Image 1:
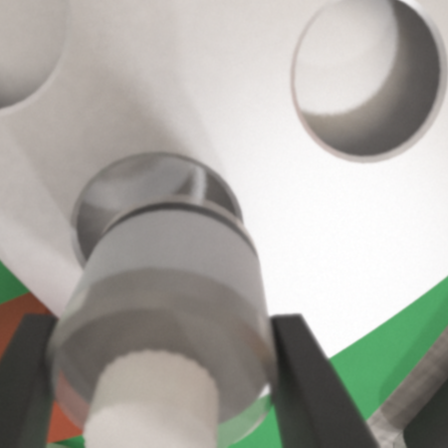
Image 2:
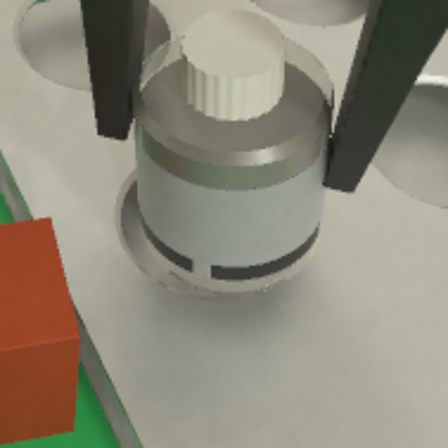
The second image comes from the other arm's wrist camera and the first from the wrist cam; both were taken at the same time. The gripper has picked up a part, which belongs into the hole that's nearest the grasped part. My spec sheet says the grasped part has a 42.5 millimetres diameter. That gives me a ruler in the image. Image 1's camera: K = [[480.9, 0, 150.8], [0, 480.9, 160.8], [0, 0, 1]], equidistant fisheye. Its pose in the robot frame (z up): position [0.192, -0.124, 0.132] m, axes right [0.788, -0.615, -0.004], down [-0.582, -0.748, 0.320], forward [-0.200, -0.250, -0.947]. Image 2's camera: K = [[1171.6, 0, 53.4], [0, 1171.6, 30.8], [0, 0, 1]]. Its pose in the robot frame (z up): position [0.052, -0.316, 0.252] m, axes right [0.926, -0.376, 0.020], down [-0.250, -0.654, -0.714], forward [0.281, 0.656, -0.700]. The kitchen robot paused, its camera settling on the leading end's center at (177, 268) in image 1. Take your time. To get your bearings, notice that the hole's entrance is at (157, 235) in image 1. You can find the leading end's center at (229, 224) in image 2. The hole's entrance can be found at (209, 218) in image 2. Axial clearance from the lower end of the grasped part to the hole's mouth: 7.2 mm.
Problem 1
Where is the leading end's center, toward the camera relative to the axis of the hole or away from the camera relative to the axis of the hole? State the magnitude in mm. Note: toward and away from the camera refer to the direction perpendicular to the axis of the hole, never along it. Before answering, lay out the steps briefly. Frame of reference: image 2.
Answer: Image 2: leading end at (229, 224), hole at (209, 218)
Image 1: leading end at (177, 268), hole at (157, 235)
Let g be the gap along the axis, d the offset away from image 2's camera, and s the offset to the right in image 2
s ≈ 5.0 mm
In image 2 it looks -0.4 mm out along the axis: 0.61 g + 0.79 d - 0.01 s = -0.4
In image 1 it looks 8.5 mm out along the axis: 0.46 g - 0.89 d = 8.5
Solving: g = 7.1 mm, d = -5.9 mm
So: toward, 5.9 mm
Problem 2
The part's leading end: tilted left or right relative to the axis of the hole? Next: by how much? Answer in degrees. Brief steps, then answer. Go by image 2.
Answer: Leading end at (229, 224)
50 mm back along its center line: (232, 72)
If it were straight, that would be at (259, 80)
The difference has a component of 27.9 px left
At about 4.86 px/mm, that's 27.9 / 4.86 = 5.7 mm
Its back end leans asin(5.7 / 50) = 7° that way, so its leading end points right
So: right, 7°
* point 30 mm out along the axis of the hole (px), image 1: (158, 300)
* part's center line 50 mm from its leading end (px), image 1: (155, 410)
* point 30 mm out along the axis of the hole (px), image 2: (223, 139)
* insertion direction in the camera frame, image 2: [-0.02, 0.71, 0.70]
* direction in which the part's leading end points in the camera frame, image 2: [0.08, 0.75, 0.66]
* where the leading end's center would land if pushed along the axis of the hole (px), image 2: (225, 242)
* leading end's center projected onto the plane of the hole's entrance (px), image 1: (175, 254)
